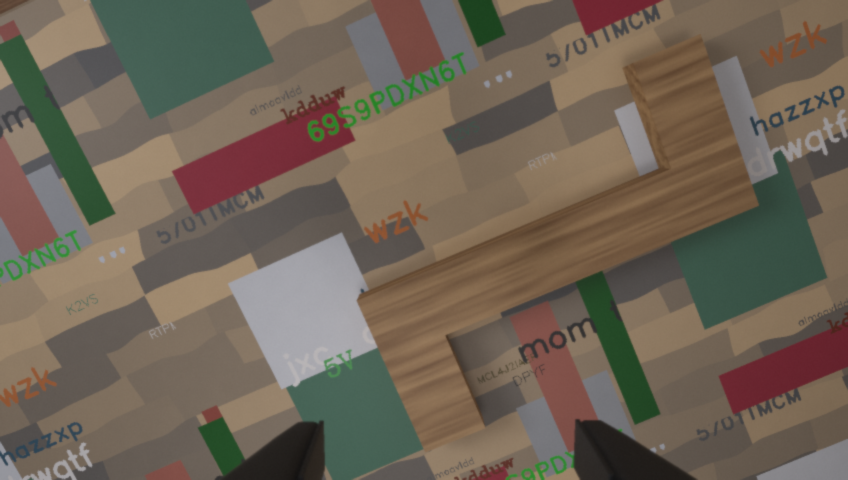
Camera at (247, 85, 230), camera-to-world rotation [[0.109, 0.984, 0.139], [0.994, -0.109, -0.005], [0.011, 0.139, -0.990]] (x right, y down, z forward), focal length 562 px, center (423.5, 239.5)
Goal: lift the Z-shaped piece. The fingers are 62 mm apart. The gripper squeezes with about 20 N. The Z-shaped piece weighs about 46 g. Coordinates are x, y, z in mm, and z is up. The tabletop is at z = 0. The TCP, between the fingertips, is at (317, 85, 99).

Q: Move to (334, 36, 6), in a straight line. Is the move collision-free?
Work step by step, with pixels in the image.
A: Path of the gripper's tip: (449, 443) to (323, 385)
Height above the table: 99 mm to 6 mm
After 100 mm, a finger hits the Z-shaped piece at (406, 372).
Answer: No.
